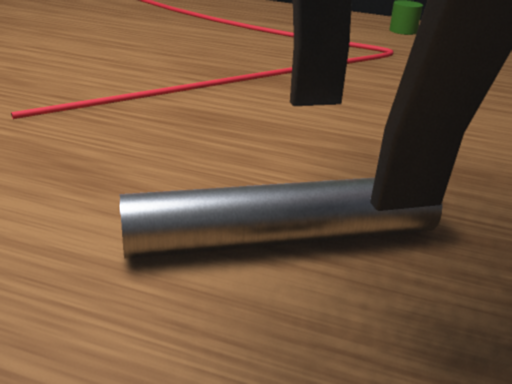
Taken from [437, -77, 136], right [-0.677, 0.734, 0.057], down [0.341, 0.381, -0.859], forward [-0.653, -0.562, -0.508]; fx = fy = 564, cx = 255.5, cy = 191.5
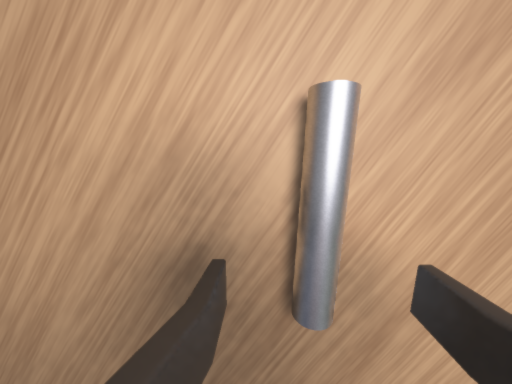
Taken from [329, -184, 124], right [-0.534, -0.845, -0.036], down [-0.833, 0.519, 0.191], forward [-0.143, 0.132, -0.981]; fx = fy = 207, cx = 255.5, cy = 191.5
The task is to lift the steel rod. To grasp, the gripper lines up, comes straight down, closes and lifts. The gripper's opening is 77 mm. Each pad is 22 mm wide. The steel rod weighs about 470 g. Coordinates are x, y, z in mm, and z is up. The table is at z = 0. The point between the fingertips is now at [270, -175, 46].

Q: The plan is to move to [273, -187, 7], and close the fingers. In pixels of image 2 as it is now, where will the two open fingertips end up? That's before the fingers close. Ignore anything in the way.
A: [253, 229] and [384, 232]

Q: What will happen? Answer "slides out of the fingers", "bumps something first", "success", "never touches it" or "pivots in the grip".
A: success
